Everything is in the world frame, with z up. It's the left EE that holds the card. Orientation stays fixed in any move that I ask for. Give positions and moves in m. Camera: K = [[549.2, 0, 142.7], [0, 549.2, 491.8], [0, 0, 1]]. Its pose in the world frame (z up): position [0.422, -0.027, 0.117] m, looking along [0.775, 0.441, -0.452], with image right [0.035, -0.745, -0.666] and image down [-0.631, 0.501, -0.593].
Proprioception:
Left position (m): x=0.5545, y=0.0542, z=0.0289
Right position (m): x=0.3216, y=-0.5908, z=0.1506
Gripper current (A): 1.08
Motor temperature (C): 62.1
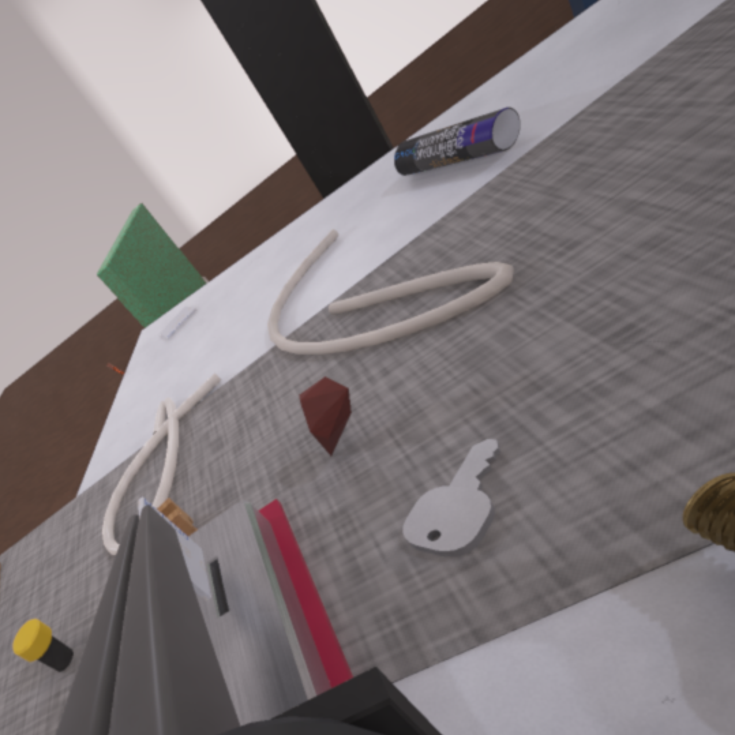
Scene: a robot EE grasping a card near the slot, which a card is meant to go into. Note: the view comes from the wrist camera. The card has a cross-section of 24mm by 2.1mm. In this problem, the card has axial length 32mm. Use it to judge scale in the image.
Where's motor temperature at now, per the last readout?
62.1 C
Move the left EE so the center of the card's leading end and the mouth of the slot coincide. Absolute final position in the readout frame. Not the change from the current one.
x=0.5551, y=0.0546, z=0.0208
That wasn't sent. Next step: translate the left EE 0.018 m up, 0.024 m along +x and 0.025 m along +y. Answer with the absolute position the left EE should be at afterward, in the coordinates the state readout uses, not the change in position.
x=0.5785, y=0.0792, z=0.0469
